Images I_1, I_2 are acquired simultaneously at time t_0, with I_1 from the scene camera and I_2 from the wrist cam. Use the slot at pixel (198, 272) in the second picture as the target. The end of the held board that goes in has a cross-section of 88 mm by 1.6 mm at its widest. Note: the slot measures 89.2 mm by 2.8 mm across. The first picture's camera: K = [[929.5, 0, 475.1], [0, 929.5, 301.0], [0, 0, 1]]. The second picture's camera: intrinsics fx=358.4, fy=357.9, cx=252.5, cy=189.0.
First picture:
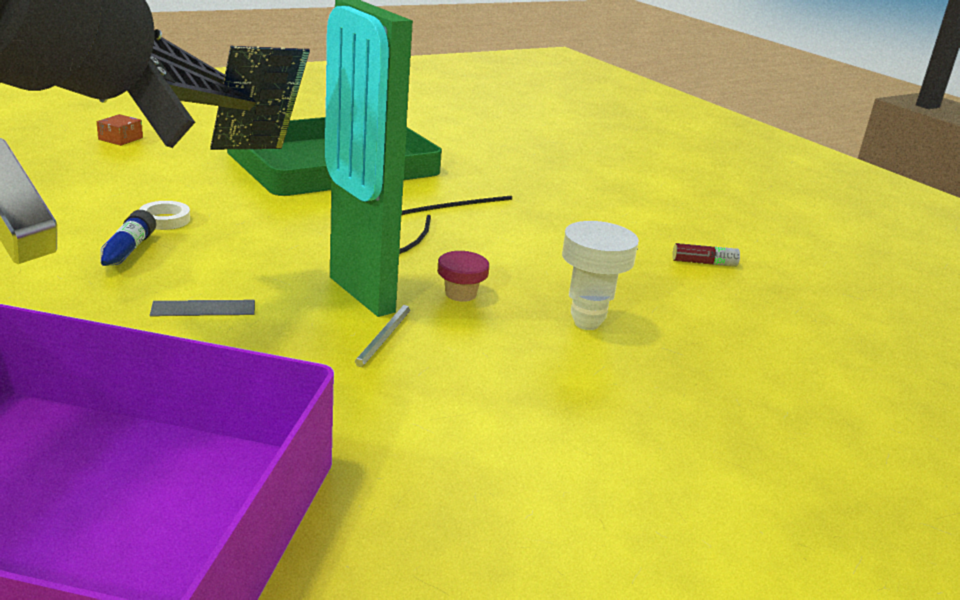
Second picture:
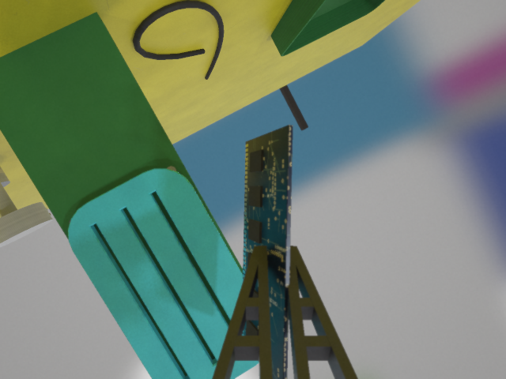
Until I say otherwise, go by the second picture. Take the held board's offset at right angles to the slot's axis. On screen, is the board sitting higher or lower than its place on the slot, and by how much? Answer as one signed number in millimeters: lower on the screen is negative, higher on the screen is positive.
+18.4 mm
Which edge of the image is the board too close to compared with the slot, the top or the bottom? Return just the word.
top
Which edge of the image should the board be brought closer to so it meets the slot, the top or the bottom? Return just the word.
bottom
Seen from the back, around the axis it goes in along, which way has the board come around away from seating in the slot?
Clockwise
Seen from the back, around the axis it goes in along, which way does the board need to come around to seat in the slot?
Counterclockwise
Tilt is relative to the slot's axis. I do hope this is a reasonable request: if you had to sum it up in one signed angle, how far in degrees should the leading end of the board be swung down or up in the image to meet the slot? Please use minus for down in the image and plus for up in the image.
+2°
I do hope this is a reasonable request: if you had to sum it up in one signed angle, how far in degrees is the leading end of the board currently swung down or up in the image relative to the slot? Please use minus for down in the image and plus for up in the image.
-2°
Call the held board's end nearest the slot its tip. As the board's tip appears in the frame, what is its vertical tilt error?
Tip tilted down
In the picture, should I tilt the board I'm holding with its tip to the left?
No
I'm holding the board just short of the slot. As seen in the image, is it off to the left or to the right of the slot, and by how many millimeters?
To the right, 20.7 mm
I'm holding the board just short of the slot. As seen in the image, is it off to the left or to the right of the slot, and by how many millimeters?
To the right, 20.7 mm
